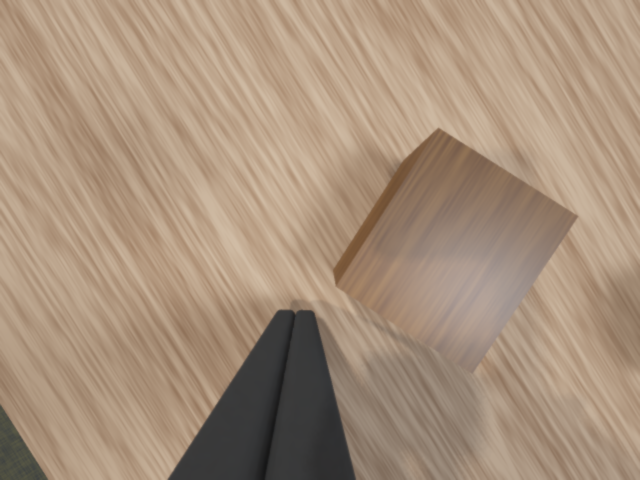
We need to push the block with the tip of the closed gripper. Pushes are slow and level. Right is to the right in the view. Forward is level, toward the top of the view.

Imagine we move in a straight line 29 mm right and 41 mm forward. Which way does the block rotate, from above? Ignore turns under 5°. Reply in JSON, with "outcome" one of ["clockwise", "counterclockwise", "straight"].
{"outcome": "clockwise"}
